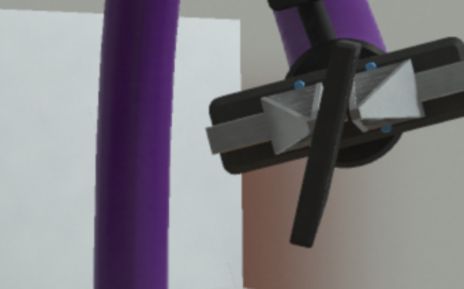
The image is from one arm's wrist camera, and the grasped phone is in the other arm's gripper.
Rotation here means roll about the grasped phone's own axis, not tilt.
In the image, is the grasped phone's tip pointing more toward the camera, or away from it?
Toward
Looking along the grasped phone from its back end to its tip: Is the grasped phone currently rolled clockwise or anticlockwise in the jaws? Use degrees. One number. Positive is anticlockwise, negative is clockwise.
+27
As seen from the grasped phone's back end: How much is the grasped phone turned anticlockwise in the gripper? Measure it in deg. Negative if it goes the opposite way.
+27
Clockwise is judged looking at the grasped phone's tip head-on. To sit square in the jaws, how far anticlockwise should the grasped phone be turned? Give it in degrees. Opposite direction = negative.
+27
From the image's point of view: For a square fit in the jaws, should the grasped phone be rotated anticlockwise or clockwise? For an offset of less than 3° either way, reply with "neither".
Anticlockwise
